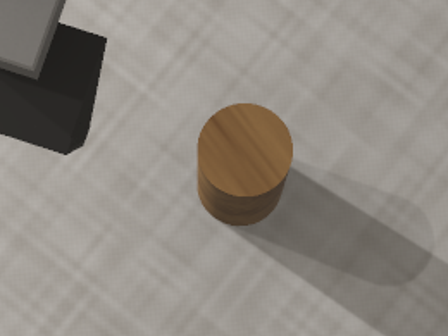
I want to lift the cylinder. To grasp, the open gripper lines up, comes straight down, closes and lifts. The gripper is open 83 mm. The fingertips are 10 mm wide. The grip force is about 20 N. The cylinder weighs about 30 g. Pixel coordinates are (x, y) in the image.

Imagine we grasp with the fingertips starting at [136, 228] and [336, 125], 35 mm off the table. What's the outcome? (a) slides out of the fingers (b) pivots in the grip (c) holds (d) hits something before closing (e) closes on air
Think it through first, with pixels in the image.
Way in: clear.
The fingers overlap it by 21 mm from their tips.
Width at the pads: 33 mm
Once gripped, the pads press on it head-on.
Weight: about 30 g
Center of mass: [242, 167], 3 mm horizontally from the middle of where it's gripped
The pads can hold that.
Answer: c
